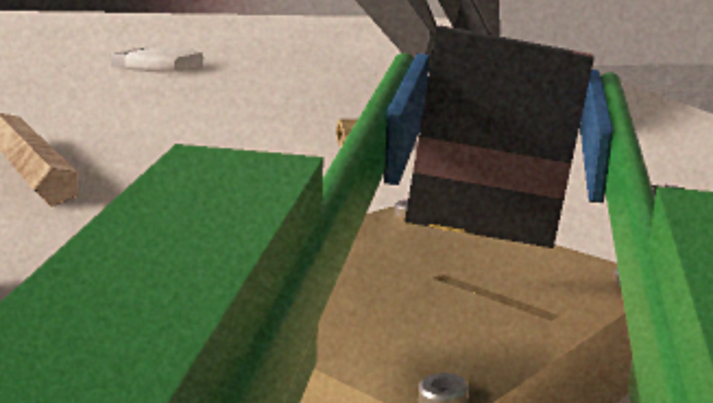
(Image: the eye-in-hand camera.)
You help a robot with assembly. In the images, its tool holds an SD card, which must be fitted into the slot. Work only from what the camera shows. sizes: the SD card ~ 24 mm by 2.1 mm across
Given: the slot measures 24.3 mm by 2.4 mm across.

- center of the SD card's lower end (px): [479, 233]
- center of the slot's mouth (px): [493, 296]
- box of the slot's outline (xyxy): [432, 274, 560, 321]
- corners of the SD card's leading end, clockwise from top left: [406, 217], [553, 243], [553, 249], [404, 223]
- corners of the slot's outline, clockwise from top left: [432, 278], [442, 274], [560, 315], [551, 321]
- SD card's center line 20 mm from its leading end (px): [502, 115]
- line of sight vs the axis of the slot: 66 deg
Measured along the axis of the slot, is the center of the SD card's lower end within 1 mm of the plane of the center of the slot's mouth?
no
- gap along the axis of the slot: 10.9 mm
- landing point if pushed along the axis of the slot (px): [476, 298]
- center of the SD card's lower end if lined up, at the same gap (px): [497, 231]
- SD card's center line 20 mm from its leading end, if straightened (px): [486, 110]
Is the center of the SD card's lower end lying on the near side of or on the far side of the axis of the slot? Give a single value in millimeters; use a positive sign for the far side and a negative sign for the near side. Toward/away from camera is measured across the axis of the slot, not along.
-1.0
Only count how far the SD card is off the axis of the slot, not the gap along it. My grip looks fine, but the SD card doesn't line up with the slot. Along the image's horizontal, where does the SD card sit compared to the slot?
To the left of it.
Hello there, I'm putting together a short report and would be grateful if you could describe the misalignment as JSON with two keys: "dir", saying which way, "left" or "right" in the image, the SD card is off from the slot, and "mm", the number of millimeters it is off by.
{"dir": "left", "mm": 2.8}
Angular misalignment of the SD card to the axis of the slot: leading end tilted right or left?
left
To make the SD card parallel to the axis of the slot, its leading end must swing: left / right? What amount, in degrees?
7 deg right
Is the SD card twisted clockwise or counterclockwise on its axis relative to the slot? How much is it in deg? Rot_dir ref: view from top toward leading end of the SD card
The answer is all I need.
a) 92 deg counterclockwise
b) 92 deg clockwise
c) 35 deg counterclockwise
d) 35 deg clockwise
c
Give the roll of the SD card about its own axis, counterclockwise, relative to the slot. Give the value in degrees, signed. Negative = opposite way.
35
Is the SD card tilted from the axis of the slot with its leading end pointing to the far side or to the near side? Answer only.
far side
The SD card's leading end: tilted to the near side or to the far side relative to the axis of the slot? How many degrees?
5 deg to the far side
